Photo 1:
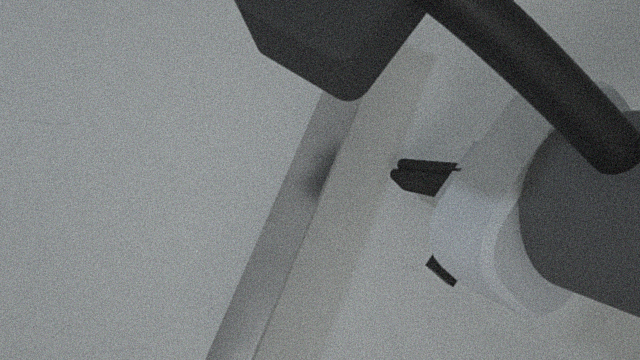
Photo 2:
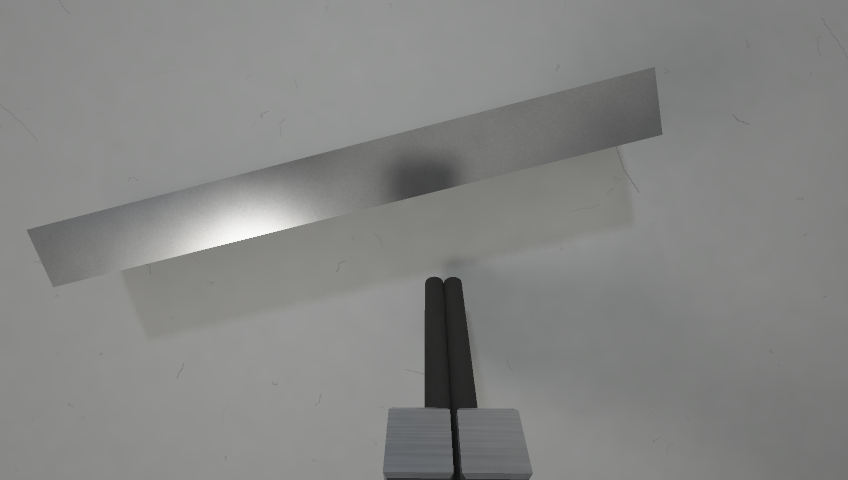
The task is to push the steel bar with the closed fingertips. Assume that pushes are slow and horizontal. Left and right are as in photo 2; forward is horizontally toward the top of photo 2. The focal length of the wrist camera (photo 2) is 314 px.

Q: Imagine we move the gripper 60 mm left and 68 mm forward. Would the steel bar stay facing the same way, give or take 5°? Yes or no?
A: Yes

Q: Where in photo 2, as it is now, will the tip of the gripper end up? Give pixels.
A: [310, 145]
